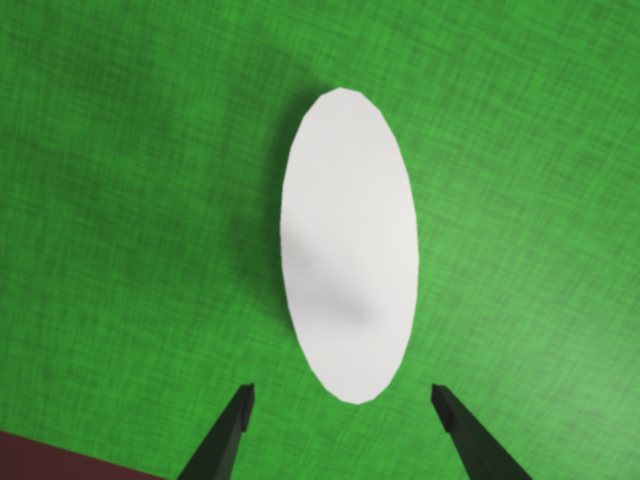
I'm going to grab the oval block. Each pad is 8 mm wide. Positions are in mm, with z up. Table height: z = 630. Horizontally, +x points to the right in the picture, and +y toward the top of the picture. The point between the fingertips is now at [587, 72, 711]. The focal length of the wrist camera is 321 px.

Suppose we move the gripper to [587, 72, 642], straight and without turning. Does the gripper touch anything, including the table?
Yes.

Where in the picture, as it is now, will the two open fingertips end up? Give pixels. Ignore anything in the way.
[277, 313] and [392, 314]

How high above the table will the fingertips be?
12 mm
